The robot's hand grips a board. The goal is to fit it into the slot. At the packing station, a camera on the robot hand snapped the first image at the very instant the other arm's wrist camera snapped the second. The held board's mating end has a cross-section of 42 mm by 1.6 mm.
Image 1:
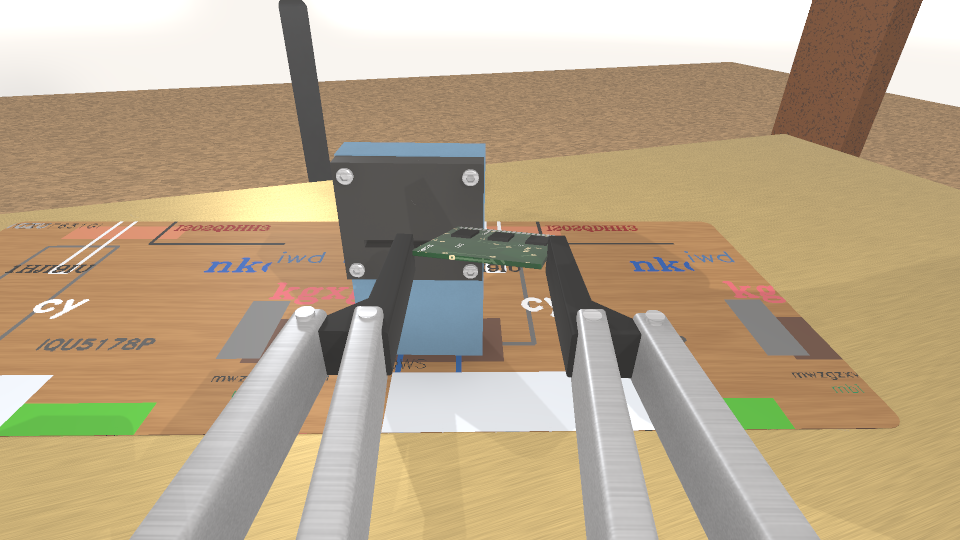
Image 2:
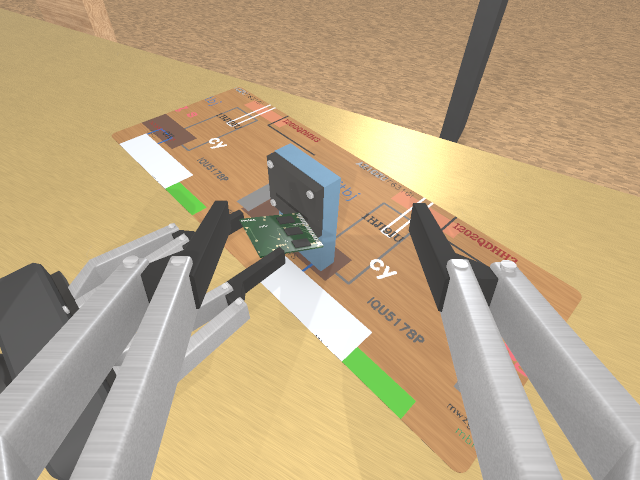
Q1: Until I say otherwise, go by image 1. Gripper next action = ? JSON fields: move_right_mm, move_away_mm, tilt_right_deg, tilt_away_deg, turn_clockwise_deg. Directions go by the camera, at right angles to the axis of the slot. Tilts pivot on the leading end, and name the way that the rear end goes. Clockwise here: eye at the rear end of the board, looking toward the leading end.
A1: {"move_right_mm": -39.0, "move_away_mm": 16.4, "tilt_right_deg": 16, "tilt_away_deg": 15, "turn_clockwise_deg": 0}

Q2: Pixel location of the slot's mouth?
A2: (414, 244)

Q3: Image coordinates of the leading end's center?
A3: (507, 232)

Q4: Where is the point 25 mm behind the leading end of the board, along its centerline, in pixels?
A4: (493, 244)

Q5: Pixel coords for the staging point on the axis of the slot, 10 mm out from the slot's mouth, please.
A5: (411, 255)

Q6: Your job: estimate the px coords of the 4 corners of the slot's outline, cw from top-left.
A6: (363, 239), (463, 240), (463, 248), (364, 247)

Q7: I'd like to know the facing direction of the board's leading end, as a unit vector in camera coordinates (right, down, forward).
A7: [0.25, -0.23, 0.94]

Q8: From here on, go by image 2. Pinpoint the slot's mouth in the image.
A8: (291, 206)

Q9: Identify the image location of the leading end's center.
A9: (311, 229)

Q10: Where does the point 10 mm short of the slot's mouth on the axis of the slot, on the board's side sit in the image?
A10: (282, 211)

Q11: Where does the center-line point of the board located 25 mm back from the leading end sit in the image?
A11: (282, 233)

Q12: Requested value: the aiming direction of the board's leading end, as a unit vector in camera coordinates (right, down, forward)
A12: [0.85, -0.12, 0.52]

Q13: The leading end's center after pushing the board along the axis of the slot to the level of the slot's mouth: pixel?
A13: (323, 221)

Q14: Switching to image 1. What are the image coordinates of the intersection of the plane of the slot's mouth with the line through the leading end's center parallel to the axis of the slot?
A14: (506, 219)

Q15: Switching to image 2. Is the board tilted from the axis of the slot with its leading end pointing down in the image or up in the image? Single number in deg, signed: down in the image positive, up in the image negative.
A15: 21

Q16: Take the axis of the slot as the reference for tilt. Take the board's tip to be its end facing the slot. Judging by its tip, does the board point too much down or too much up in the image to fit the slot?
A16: down
